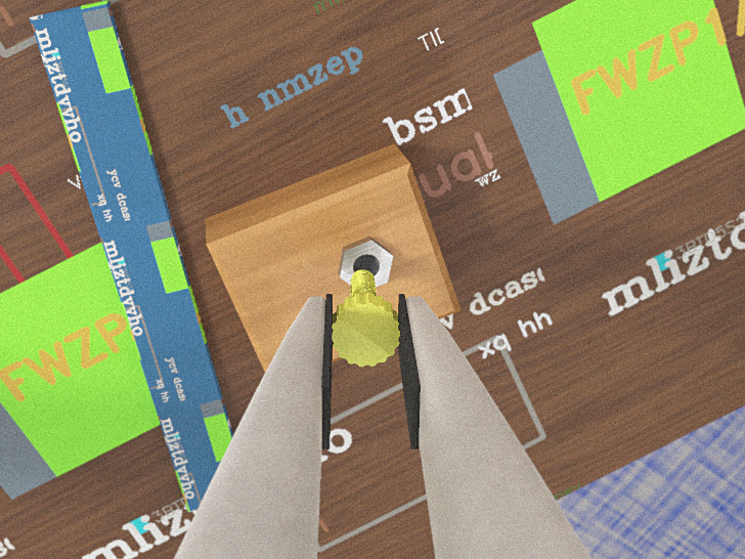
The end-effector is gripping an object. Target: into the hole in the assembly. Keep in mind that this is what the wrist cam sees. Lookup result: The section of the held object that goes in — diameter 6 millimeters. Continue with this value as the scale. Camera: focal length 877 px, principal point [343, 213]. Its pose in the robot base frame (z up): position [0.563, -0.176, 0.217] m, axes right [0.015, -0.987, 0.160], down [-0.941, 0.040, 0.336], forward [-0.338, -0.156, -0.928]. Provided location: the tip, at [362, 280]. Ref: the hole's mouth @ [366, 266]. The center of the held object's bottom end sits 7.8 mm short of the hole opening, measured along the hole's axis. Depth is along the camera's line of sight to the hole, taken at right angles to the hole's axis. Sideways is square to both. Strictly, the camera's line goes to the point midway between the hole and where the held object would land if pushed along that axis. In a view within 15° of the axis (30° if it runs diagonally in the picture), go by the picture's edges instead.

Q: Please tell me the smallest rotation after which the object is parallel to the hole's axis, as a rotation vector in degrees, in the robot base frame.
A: [9, -2, 0]
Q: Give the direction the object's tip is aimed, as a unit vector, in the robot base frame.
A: [-0.04, -0.16, -0.99]
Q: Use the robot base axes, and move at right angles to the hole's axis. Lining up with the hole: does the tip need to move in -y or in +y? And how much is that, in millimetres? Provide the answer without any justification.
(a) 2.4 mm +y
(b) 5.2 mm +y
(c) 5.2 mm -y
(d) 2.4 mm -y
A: d
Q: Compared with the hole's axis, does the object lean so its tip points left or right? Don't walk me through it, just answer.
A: Right
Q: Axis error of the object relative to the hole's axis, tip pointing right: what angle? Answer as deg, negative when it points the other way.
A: 7
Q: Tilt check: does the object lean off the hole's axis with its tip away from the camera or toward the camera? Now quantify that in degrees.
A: Away, 6°
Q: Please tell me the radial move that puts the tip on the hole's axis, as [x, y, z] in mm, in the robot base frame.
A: [0.2, -2.4, 0.0]
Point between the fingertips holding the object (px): [365, 320]
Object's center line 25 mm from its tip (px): [365, 325]
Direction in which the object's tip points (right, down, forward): [0.00, -0.30, 0.95]
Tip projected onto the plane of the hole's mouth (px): [357, 267]
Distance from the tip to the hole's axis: 2.4 mm
